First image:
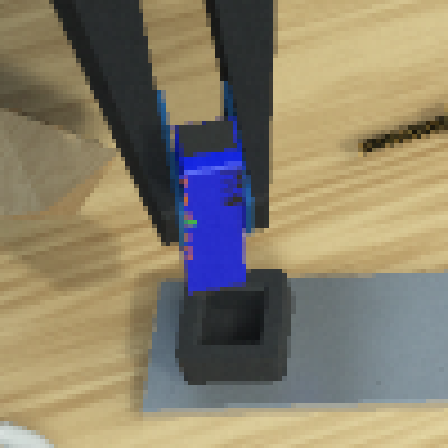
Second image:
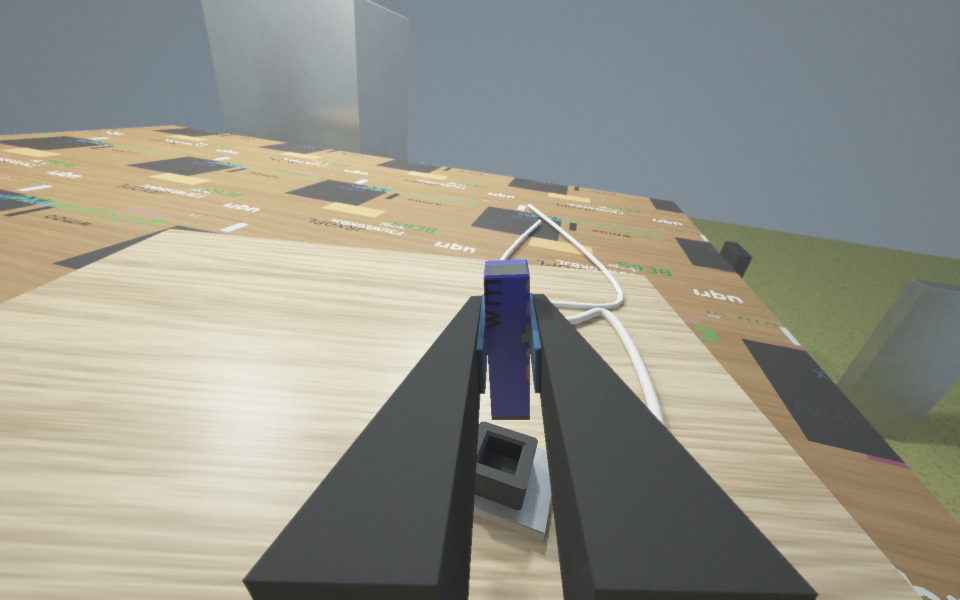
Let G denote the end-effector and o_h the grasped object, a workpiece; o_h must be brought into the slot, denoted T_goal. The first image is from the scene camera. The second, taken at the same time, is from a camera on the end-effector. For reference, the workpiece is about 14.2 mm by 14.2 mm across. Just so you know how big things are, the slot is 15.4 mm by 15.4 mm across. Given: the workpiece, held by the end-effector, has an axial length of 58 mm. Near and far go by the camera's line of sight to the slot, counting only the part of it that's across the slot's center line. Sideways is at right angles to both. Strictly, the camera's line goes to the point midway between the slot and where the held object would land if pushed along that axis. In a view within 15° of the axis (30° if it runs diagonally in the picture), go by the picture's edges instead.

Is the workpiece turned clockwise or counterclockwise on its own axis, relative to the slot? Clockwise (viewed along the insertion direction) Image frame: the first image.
counterclockwise

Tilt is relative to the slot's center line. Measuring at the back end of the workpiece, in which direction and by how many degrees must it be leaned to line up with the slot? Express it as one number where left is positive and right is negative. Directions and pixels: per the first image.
+8.9°

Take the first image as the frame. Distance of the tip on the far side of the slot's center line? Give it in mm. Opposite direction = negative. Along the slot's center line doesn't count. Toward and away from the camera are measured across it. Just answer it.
-0.2

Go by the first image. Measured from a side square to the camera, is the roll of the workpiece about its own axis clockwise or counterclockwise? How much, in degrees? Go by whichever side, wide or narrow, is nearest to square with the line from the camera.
7.2 degrees counterclockwise
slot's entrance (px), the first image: (231, 314)
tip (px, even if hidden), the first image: (212, 269)
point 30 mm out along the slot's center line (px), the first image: (209, 257)
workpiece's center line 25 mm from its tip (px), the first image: (210, 217)
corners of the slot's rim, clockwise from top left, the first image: (204, 289), (263, 288), (257, 339), (198, 341)
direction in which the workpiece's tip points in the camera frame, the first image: [-0.17, 0.61, 0.77]
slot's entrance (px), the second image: (501, 452)
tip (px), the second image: (510, 408)
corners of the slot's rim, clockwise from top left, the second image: (489, 433), (523, 444), (515, 473), (478, 460)
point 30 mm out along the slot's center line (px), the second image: (511, 397)
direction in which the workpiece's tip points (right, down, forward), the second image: [0.06, 0.90, 0.44]
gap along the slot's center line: 24.6 mm
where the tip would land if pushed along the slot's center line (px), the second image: (502, 451)
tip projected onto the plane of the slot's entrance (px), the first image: (230, 315)
